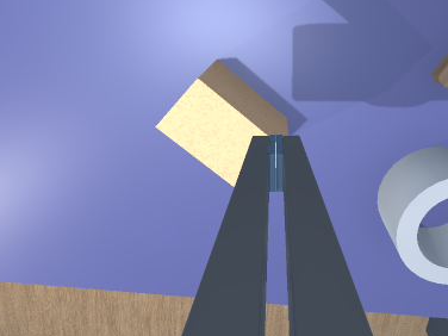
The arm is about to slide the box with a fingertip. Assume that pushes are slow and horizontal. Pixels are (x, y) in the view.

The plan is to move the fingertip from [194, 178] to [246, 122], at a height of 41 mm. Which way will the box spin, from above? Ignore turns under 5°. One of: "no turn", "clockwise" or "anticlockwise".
anticlockwise
